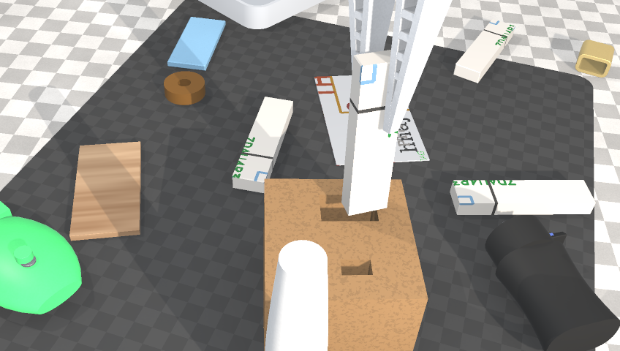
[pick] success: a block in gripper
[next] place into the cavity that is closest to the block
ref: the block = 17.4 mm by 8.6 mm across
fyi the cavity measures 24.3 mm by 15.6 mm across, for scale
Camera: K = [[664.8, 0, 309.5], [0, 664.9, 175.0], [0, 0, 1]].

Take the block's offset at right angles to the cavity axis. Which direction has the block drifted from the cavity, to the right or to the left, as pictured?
It has drifted to the right.

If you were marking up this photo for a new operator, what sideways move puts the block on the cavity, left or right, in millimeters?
Left, 6.4 mm

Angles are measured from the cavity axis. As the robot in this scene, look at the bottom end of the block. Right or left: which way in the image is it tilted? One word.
right

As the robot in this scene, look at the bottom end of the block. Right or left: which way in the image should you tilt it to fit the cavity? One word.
left

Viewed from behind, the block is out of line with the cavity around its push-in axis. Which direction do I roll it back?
Clockwise

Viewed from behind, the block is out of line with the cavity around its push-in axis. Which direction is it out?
Counterclockwise

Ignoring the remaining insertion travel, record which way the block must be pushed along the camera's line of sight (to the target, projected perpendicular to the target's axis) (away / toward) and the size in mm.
Toward, 1.3 mm

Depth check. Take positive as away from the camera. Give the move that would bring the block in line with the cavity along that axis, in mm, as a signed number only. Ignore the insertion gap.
-1.3

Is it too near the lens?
No

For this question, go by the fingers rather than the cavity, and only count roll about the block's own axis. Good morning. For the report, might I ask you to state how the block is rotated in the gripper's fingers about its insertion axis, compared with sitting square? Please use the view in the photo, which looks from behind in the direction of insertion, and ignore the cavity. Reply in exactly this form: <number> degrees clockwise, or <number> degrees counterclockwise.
24 degrees clockwise

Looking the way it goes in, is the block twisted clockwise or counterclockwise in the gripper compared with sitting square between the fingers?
It's twisted clockwise in the gripper.
